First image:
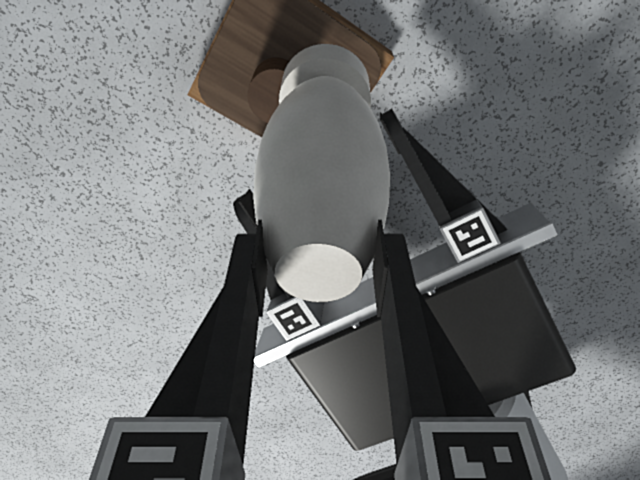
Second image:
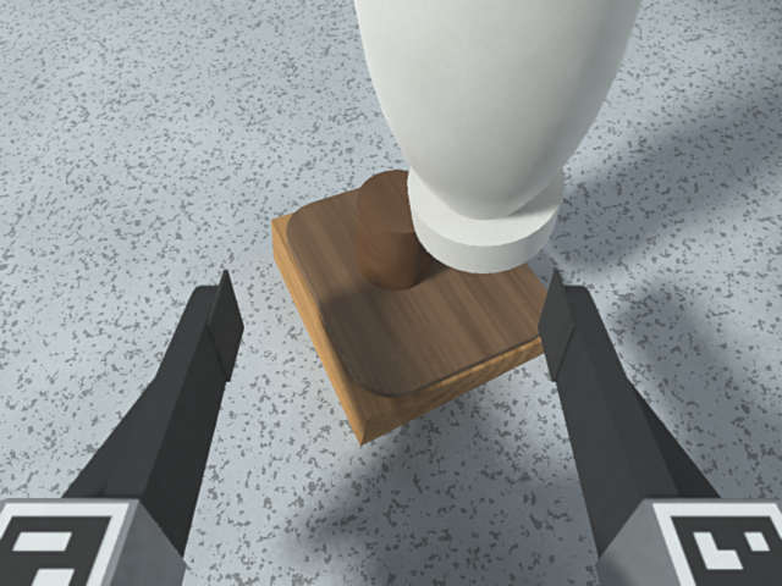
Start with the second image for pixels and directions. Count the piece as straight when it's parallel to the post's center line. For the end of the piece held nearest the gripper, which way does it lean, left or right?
left
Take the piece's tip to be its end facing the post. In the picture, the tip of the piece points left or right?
right
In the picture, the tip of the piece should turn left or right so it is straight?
left
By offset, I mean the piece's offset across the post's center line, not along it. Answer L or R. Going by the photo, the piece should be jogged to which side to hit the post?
L
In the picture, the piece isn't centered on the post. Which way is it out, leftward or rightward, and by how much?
Rightward, 18 mm
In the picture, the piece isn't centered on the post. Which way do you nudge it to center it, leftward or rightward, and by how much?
Leftward, 18 mm
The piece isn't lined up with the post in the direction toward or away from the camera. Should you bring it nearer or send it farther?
Farther
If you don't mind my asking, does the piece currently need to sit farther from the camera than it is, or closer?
farther
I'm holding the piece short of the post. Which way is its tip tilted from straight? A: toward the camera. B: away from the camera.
B
